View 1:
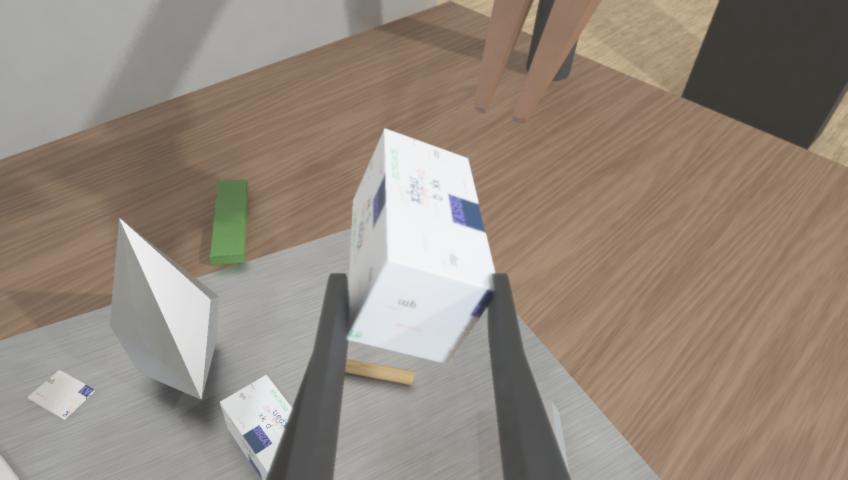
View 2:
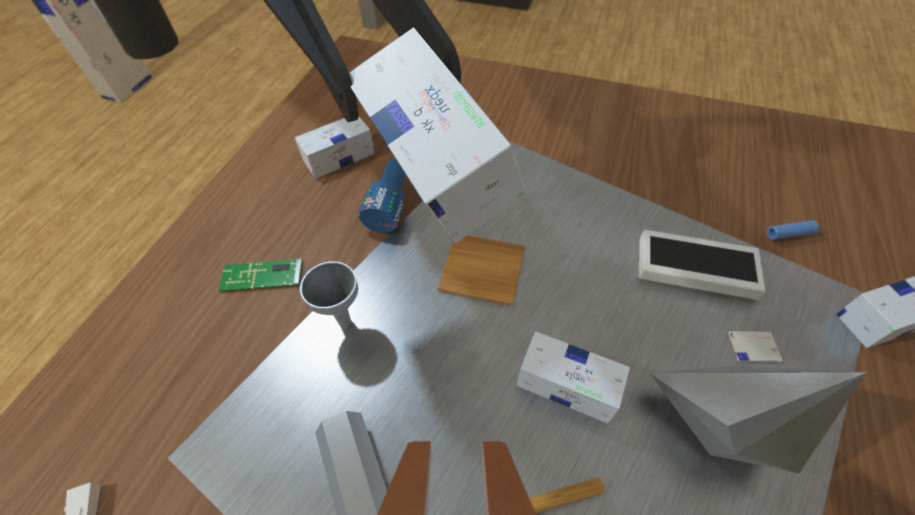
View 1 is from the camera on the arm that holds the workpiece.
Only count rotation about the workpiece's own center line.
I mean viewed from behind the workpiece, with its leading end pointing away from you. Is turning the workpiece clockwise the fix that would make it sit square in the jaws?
no

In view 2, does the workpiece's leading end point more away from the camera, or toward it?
toward

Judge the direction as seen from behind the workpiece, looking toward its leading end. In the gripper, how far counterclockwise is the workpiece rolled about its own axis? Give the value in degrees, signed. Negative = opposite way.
-23

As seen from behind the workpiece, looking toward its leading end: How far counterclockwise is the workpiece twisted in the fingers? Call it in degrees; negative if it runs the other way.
-23

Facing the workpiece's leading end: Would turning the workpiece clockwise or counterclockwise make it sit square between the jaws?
clockwise
